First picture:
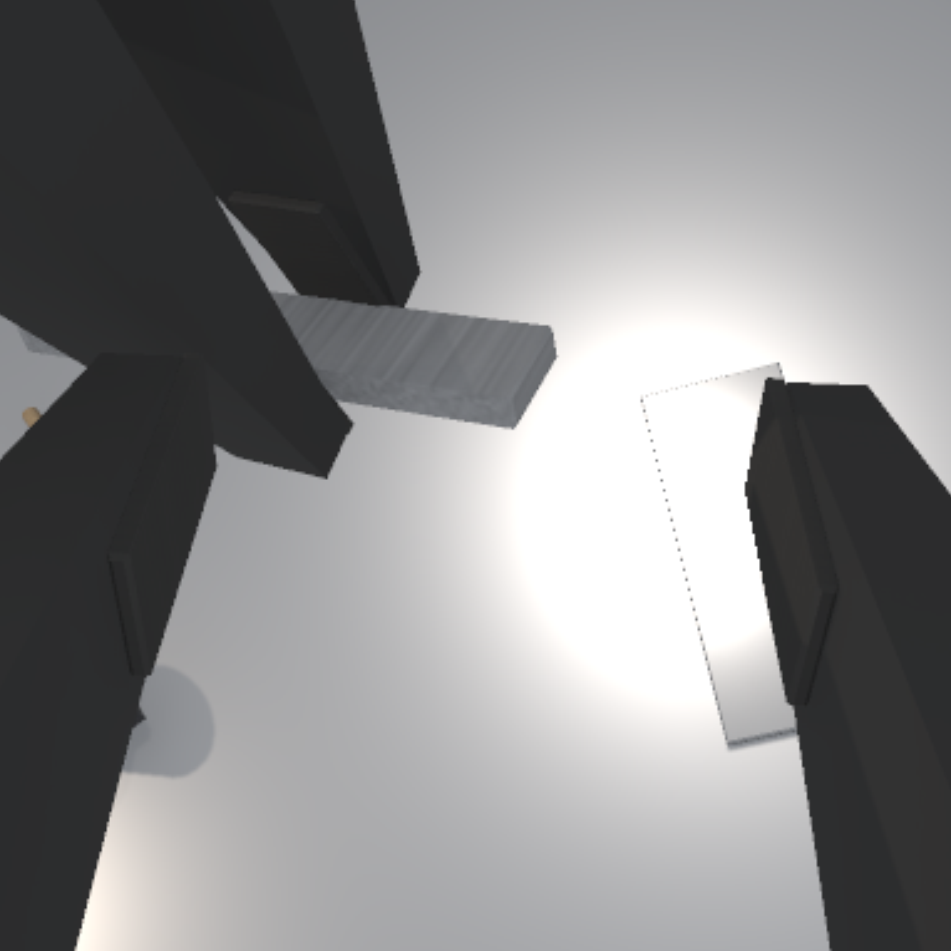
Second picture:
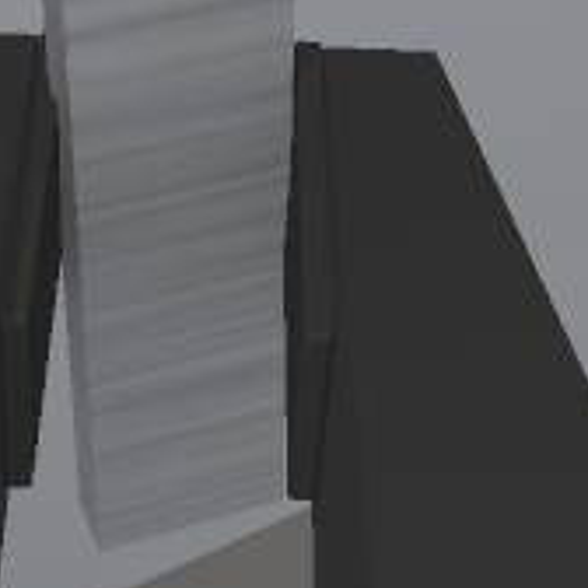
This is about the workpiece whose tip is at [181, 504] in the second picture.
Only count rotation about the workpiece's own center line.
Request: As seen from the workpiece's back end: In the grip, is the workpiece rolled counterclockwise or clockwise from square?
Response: counterclockwise

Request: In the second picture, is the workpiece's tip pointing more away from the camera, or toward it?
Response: away

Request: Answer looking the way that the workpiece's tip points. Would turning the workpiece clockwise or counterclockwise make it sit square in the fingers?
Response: clockwise

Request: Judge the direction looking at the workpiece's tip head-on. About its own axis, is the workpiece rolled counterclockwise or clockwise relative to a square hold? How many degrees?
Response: 21° clockwise

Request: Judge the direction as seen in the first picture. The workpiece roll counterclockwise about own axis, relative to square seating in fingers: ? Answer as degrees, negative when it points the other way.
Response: -21
